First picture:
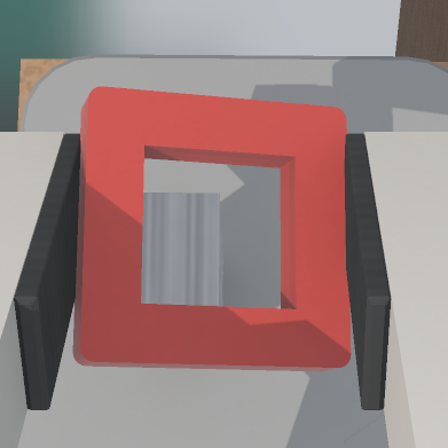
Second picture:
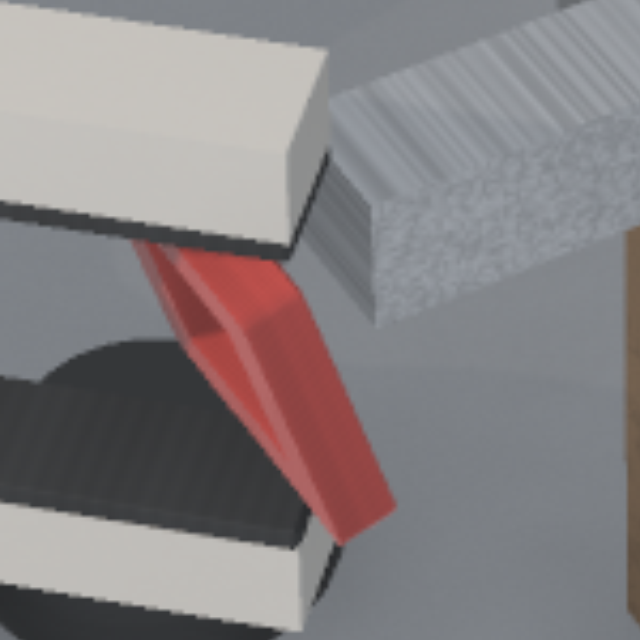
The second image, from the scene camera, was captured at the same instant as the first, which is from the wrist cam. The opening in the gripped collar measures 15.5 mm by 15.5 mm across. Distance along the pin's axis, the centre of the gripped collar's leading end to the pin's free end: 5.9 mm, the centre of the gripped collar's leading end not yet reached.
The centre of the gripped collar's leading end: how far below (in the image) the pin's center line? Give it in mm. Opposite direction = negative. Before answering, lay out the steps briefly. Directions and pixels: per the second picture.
Leading end at [266, 299], pin at [333, 220]
Gap along the axis ≈ 5.9 mm
Pushed straight on, it lands at [337, 271]
Its miss has a component of 49.3 px down in the image
Scale that way ≈ 13.51 px/mm
Offset = 49.3 / 13.51 = 3.6 mm
Answer: 3.6
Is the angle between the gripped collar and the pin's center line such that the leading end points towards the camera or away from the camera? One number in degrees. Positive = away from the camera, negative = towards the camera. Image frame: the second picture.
-11
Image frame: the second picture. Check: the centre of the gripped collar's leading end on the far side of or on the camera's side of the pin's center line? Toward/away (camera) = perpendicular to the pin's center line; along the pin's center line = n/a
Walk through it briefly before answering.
Leading end at [266, 299], pin at [333, 220]
Gap along the axis ≈ 5.9 mm
Pushed straight on, it lands at [337, 271]
Its miss has a component of 15.2 px away from the camera
Scale that way ≈ 4.47 px/mm
Offset = 15.2 / 4.47 = 3.4 mm
Answer: far side
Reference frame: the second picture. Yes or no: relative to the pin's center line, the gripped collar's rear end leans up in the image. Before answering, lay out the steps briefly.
Leading end at [266, 299]
10 mm back along its center line: [152, 371]
If it were straight, that would be at [145, 346]
The difference has a component of 26.4 px down in the image
At about 13.62 px/mm, that's 26.4 / 13.62 = 1.9 mm
Its rear end leans asin(1.9 / 10) = 11° that way, so its leading end points up in the image
Answer: no
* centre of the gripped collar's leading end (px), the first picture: [207, 236]
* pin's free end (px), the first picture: [162, 248]
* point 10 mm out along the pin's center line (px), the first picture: [156, 230]
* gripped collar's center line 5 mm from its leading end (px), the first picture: [220, 227]
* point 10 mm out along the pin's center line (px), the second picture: [213, 266]
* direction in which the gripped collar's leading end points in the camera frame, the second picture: [0.83, -0.53, 0.18]
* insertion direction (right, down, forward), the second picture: [0.87, -0.34, 0.36]
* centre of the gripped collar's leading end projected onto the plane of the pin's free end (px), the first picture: [209, 246]
